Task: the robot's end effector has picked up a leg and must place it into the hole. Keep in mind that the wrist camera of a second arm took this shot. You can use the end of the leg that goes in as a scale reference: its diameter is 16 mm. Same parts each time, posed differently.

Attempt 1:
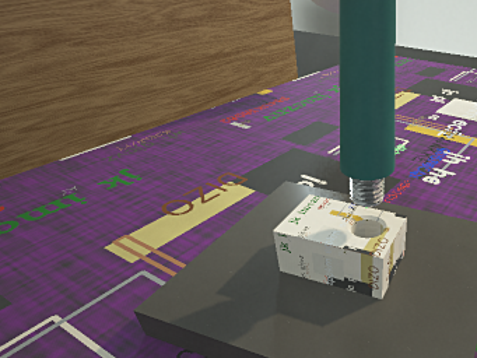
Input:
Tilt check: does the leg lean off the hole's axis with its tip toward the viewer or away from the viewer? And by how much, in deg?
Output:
0 deg
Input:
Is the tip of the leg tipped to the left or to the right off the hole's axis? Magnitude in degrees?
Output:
0 deg
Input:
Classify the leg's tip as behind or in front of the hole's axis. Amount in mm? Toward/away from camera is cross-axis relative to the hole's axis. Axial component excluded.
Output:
0.0 mm
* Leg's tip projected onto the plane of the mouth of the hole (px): [367, 226]
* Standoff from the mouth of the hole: 16.1 mm

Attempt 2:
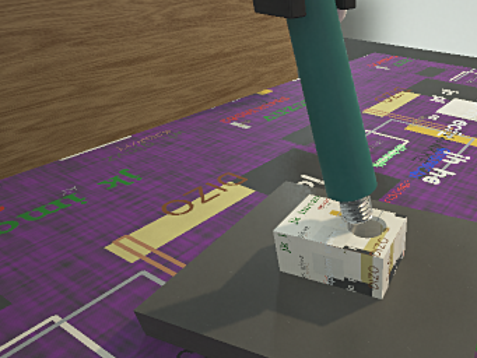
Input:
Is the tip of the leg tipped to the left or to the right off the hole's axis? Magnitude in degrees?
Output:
Right, 10 deg
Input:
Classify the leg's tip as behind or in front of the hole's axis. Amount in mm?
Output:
Behind, 5.2 mm
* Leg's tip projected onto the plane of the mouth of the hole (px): [358, 220]
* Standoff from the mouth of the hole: 2.5 mm

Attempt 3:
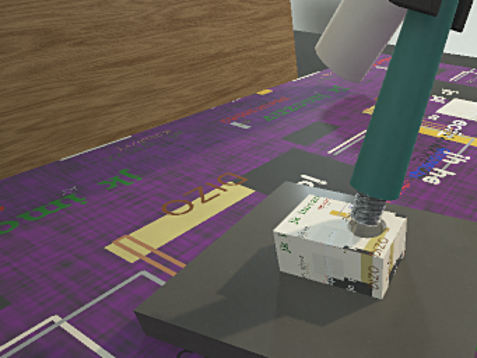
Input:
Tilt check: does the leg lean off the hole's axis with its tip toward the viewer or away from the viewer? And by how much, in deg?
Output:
Toward, 11 deg
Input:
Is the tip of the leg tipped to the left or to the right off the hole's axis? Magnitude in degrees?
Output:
Left, 16 deg
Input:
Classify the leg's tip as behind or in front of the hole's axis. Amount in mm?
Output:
Behind, 1.2 mm
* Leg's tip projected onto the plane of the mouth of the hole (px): [364, 224]
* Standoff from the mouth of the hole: 3.2 mm

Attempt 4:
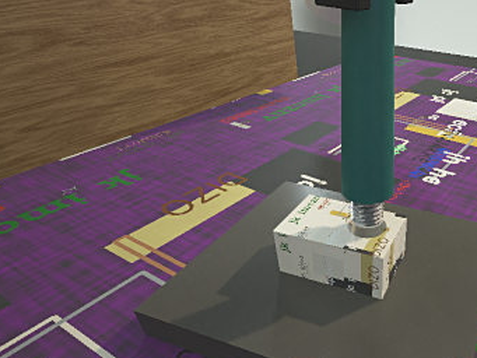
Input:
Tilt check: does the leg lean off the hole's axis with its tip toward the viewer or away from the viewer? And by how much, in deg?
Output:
0 deg
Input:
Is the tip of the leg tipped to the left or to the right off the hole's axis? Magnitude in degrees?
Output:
0 deg
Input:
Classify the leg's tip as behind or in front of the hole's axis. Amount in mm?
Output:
0.0 mm
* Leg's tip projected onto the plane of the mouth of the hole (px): [367, 226]
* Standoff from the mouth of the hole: 4.0 mm

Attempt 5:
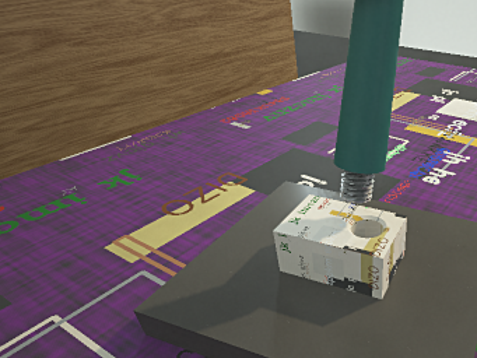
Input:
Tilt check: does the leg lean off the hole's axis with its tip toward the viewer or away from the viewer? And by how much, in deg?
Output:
Toward, 9 deg
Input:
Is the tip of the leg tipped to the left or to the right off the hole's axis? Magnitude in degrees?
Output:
Left, 7 deg
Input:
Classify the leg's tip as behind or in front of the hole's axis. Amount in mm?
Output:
Behind, 7.7 mm
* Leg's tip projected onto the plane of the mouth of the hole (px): [356, 217]
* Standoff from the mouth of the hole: 12.3 mm

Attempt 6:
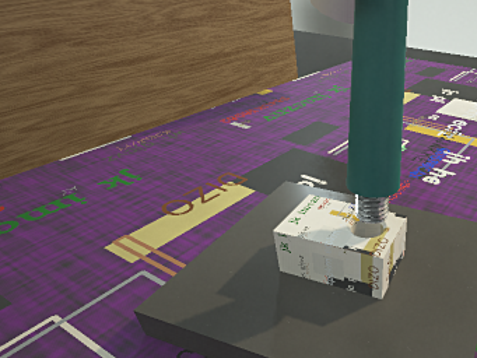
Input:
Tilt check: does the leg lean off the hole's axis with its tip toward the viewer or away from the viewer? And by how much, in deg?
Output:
Toward, 2 deg
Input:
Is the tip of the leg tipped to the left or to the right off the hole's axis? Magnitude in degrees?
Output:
Left, 2 deg
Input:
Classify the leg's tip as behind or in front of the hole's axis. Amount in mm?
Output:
In front, 1.5 mm
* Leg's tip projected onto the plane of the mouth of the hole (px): [371, 227]
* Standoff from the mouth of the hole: 7.4 mm

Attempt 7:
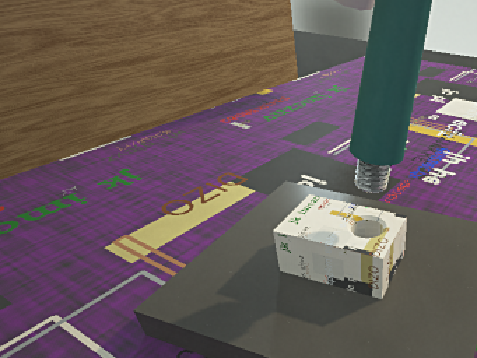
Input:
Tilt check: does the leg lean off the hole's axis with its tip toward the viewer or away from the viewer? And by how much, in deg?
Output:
0 deg
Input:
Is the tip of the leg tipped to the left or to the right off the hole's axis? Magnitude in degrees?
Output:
Left, 9 deg
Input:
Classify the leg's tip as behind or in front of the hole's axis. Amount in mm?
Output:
Behind, 2.4 mm
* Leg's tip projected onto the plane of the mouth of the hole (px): [370, 223]
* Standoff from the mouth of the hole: 22.4 mm

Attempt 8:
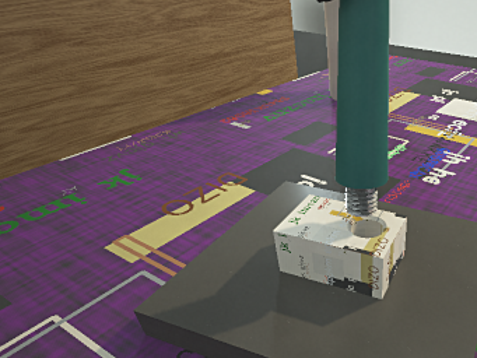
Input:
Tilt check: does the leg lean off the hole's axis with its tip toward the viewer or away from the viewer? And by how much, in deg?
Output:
Toward, 7 deg
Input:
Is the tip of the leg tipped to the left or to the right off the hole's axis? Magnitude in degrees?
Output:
Left, 1 deg
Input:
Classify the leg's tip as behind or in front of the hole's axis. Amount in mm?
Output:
Behind, 2.8 mm
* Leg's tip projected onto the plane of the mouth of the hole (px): [361, 223]
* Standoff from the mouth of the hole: 7.7 mm
